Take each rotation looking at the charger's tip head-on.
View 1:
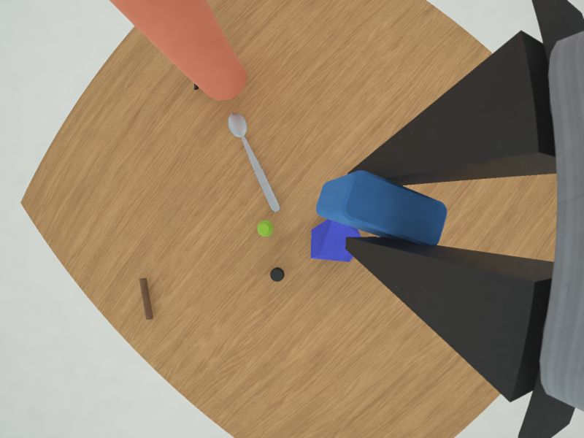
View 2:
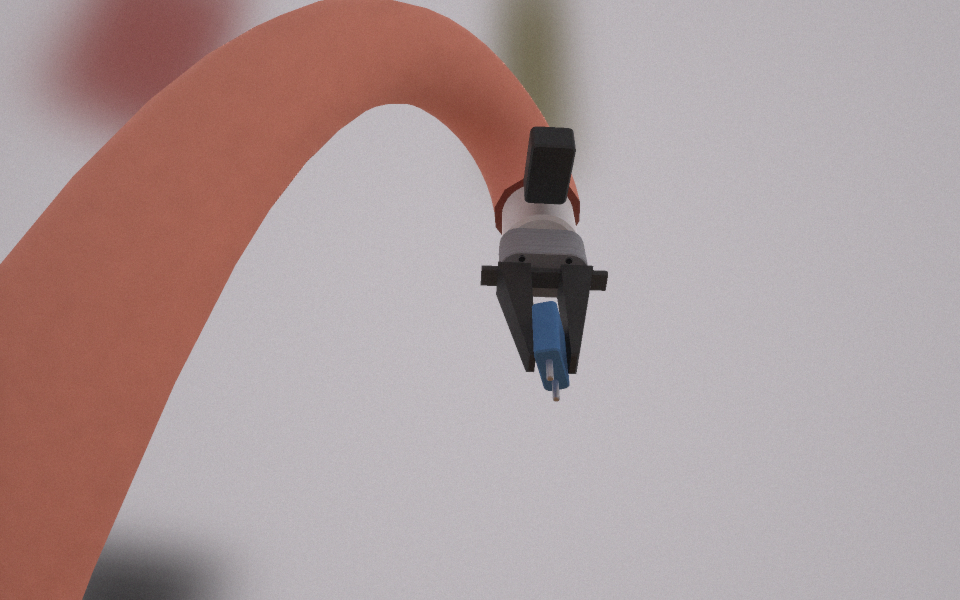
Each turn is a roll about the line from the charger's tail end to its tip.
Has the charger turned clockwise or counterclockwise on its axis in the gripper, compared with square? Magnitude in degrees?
counterclockwise, 17°

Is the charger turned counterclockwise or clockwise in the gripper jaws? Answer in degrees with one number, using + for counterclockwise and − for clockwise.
+17
